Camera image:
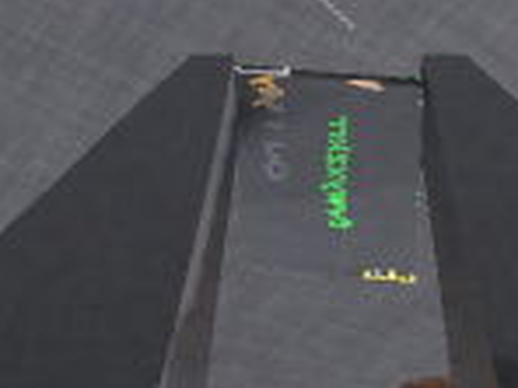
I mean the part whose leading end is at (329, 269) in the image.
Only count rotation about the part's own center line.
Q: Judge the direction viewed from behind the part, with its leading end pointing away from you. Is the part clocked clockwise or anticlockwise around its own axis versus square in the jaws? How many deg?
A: 10° clockwise

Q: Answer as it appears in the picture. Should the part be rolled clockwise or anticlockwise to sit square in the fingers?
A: anticlockwise

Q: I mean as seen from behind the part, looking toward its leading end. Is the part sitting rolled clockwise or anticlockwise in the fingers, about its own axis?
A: clockwise

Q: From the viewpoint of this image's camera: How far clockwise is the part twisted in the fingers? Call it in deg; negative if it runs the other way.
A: 10
